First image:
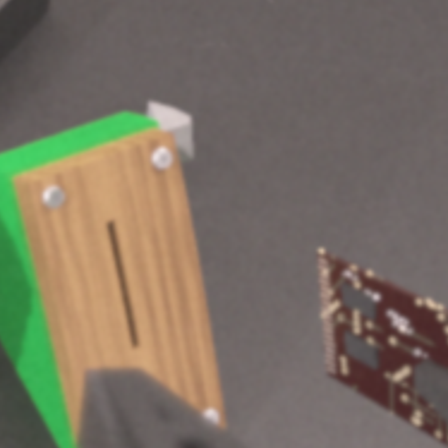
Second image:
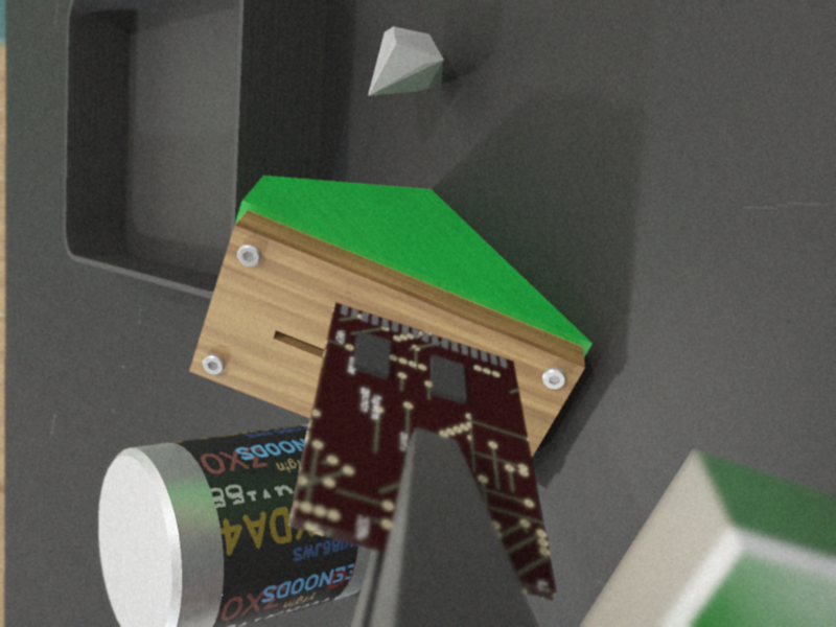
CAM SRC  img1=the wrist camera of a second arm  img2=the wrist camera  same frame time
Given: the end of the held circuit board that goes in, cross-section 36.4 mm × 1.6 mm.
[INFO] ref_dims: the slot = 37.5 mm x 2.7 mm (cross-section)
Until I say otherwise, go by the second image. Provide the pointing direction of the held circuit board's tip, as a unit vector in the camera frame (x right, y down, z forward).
[0.00, -0.46, 0.89]
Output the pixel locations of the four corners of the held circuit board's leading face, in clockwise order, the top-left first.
(335, 301), (513, 360), (510, 366), (332, 308)
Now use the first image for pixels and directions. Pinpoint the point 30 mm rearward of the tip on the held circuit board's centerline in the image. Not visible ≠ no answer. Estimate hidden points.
(403, 355)
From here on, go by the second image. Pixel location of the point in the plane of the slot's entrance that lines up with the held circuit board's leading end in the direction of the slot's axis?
(442, 253)
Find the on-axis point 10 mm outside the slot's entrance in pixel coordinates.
(336, 383)
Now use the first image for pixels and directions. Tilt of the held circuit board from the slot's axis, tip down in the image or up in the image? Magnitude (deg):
Up, 2°
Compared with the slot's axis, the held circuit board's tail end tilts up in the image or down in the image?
Down
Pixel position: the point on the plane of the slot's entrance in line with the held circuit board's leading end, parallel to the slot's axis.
(243, 278)
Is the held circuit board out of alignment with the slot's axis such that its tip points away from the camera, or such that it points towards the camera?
Towards
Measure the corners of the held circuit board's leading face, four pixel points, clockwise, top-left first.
(316, 251), (321, 249), (330, 372), (326, 374)
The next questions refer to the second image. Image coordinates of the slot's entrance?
(344, 362)
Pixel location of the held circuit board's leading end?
(424, 334)
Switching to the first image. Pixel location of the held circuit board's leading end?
(324, 313)
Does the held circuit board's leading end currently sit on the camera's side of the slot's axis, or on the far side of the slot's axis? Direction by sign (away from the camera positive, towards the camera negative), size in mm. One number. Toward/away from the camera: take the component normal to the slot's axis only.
36
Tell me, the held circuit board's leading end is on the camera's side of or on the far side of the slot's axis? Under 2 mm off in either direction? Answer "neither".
Far side
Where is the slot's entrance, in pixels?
(124, 285)
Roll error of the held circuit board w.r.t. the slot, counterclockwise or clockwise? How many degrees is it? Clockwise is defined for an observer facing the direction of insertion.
Counterclockwise, 1°
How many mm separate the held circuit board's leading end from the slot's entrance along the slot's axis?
38 mm
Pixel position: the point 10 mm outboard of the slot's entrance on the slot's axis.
(142, 294)
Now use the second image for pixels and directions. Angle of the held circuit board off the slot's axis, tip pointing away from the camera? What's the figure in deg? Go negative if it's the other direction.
2
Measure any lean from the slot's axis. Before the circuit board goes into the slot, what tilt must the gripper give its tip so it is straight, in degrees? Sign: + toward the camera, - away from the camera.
+2°
